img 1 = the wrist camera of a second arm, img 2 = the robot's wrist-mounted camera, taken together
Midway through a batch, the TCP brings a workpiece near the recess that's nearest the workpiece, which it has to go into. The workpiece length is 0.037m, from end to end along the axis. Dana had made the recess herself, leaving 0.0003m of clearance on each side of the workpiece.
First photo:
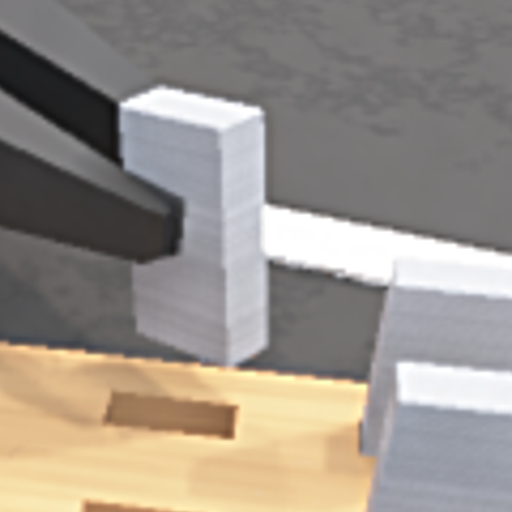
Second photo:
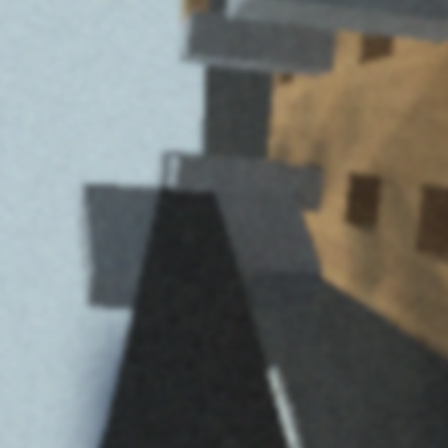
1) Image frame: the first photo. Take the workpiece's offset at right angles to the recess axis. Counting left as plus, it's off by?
-3.5 mm
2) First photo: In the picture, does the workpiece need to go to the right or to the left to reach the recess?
It needs to go to the left.
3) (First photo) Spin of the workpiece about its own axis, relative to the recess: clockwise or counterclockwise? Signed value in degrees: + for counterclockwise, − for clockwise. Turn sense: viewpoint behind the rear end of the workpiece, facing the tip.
-38
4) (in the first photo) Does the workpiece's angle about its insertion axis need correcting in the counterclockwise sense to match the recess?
Yes.
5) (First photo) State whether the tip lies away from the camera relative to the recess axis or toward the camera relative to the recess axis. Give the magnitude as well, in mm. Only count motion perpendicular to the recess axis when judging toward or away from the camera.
Away, 8.3 mm
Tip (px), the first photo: x=200, y=341
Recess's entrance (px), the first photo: x=171, y=414
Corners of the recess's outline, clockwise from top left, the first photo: x=111, y=390, x=238, y=405, x=233, y=439, x=102, y=424
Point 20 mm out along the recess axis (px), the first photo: x=181, y=302
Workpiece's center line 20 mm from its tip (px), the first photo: x=194, y=220
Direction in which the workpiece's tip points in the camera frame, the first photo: [0.10, 0.81, 0.58]
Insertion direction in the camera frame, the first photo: [-0.02, 0.76, 0.65]
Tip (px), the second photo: x=303, y=246
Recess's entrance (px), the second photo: x=362, y=202
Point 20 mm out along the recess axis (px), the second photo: x=244, y=191
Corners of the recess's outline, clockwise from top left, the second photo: x=349, y=171, x=382, y=176, x=376, y=236, x=343, y=224
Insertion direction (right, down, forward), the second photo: [1.00, 0.09, -0.02]
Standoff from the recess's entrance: 8.5 mm
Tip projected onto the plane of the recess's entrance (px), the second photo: x=351, y=250
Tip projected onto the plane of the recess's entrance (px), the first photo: x=196, y=387
